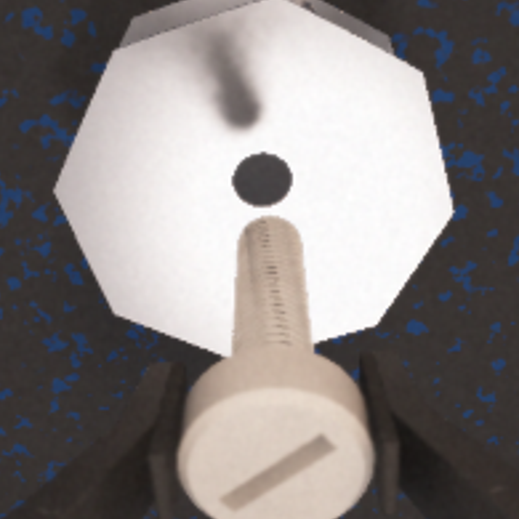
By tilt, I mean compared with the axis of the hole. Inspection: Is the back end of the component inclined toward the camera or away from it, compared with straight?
The back end is inclined 1.7° toward the camera.

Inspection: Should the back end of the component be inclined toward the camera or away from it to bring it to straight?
The back end should be inclined 1.7° away from the camera.

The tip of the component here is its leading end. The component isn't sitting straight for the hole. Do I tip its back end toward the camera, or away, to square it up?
Away

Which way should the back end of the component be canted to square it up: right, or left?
It should be canted right.

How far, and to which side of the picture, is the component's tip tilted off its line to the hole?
2.4° to the right
